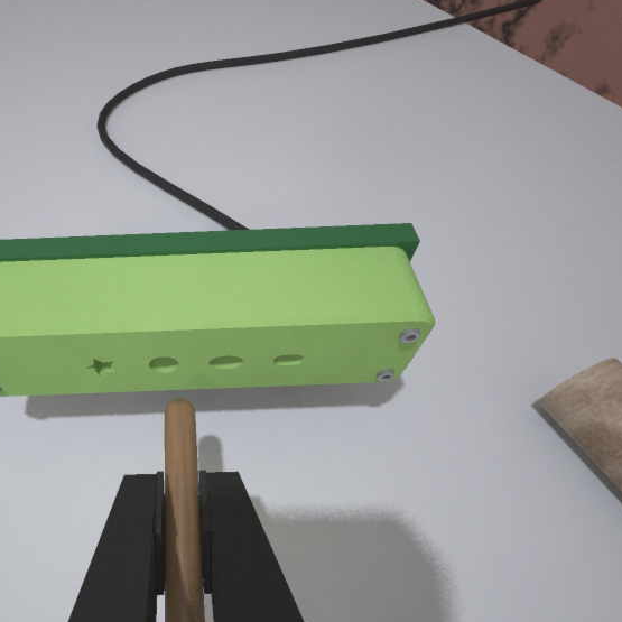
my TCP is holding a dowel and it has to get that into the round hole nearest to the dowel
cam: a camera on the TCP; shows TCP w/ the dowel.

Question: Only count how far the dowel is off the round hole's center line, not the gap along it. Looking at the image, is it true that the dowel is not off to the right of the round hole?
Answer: No
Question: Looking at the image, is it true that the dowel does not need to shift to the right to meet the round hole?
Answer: Yes
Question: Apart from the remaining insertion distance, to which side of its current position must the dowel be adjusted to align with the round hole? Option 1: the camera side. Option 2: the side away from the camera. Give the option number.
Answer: 2
